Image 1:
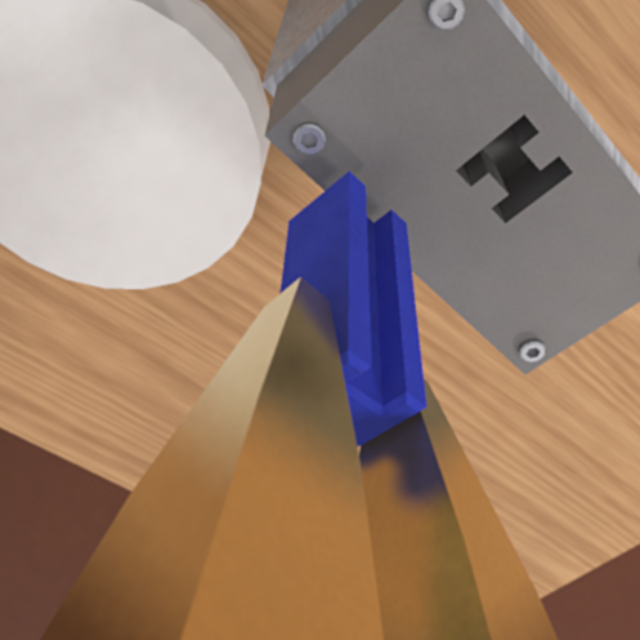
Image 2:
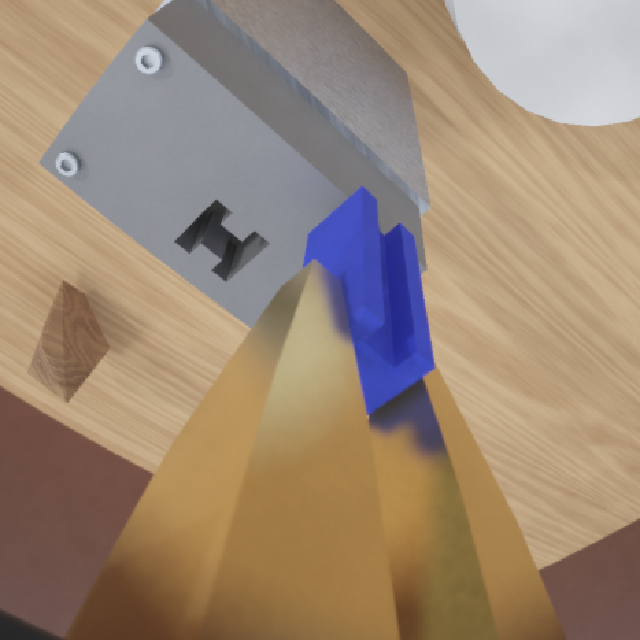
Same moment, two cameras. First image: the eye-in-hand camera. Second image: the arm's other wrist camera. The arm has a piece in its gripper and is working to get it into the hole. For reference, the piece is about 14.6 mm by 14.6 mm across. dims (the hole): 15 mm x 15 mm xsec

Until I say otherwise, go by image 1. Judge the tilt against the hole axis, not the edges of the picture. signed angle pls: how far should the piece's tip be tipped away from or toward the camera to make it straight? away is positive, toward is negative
+6°

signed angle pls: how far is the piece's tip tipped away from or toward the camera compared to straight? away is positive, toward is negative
-6°

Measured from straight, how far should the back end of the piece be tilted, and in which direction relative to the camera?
6°, toward the camera

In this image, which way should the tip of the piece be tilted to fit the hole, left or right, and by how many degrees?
Left, 2 degrees

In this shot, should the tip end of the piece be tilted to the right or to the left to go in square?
It should be tilted to the left.

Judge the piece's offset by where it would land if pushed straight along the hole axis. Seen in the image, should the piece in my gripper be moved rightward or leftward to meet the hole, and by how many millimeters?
Rightward, 30.4 mm

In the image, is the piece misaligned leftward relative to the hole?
Yes
